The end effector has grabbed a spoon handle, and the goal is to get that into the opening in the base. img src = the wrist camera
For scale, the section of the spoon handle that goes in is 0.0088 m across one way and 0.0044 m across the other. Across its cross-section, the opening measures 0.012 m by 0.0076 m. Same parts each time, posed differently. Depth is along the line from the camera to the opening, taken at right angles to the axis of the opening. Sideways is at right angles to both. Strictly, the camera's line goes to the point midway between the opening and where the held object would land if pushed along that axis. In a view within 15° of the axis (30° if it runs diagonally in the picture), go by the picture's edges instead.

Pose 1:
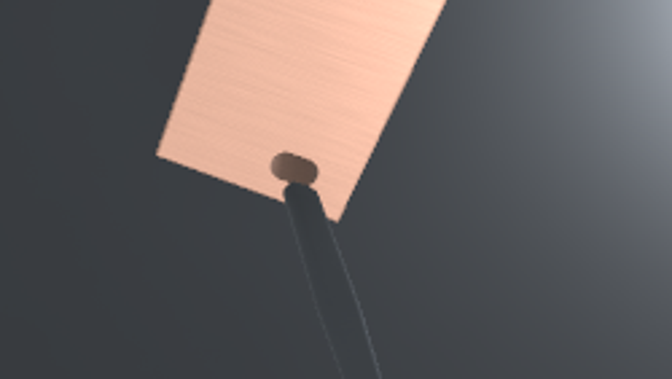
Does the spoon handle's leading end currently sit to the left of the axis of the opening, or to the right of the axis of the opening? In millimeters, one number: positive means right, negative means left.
1.7
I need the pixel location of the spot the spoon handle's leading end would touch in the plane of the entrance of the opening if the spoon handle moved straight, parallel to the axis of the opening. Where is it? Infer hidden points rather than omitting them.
[298, 185]

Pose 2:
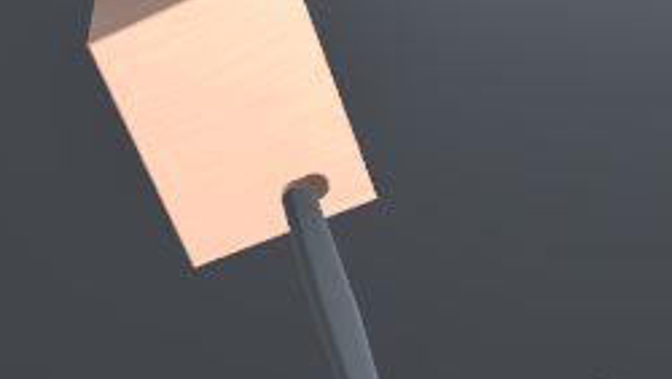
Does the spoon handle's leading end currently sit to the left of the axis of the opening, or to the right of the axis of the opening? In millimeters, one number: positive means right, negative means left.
-2.0
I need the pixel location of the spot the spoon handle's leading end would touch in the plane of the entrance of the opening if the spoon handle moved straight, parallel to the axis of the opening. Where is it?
[297, 192]

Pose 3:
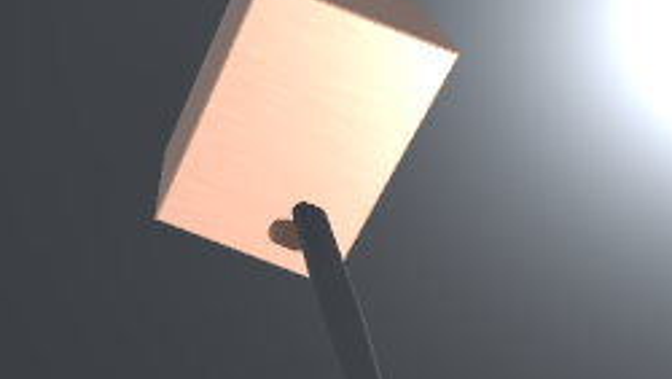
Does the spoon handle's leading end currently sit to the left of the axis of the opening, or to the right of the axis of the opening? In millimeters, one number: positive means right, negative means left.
4.9
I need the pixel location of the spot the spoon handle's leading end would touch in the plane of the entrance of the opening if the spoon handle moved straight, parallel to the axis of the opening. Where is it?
[306, 207]

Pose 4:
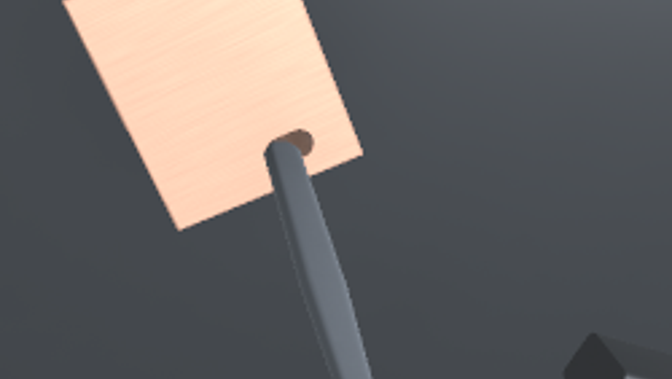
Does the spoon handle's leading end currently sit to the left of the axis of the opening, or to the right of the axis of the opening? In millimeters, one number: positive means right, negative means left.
-2.0
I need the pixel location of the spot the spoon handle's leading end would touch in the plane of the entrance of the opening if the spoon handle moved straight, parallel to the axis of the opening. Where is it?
[279, 145]

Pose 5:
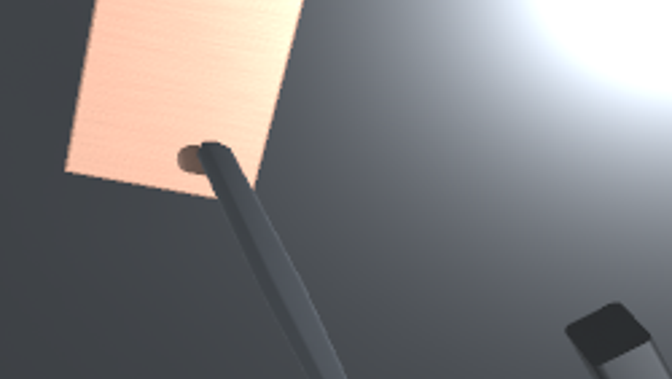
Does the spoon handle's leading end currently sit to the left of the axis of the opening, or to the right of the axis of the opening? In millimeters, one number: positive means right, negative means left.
3.5
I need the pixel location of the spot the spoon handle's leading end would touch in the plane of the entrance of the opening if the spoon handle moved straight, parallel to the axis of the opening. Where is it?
[207, 133]

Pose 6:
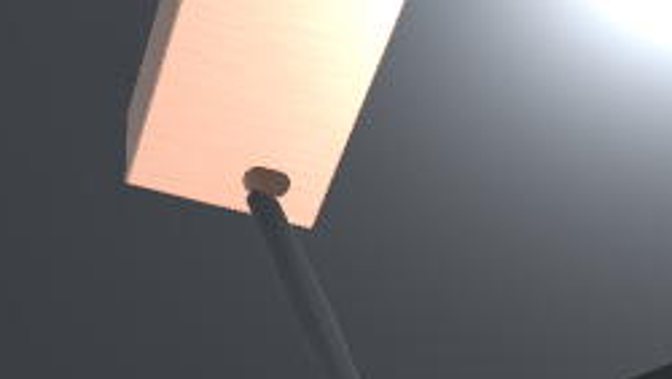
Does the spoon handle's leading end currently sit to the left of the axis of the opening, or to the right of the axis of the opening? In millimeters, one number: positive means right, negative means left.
-2.3
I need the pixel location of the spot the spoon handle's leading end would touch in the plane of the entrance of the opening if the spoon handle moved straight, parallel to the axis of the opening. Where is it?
[259, 195]

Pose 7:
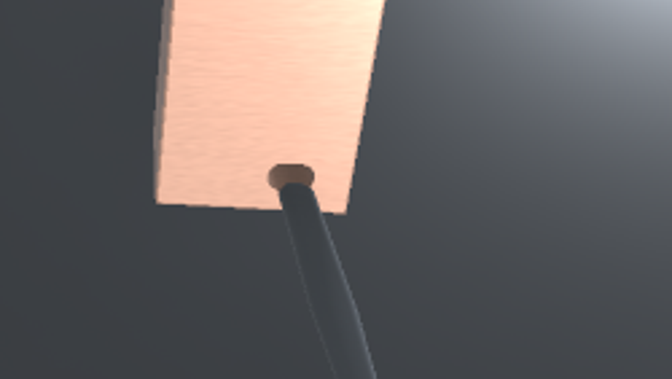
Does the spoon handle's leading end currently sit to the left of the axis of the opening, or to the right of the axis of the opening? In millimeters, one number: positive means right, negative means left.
0.0
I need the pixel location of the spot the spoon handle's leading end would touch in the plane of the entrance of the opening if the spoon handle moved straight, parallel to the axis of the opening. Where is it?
[290, 177]

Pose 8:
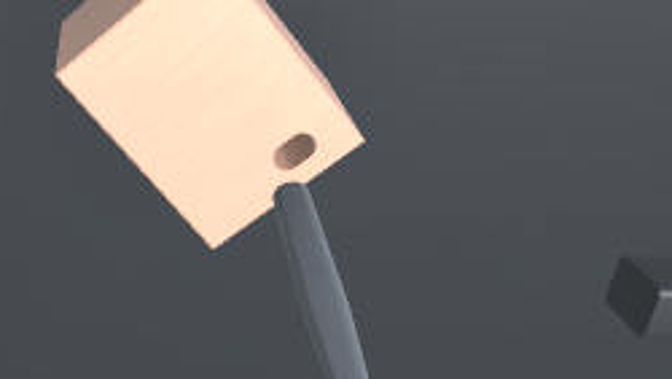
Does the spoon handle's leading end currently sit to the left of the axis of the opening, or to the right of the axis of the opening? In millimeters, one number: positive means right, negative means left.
-4.8
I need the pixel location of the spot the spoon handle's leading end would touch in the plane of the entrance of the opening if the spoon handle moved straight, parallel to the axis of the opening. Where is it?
[278, 164]
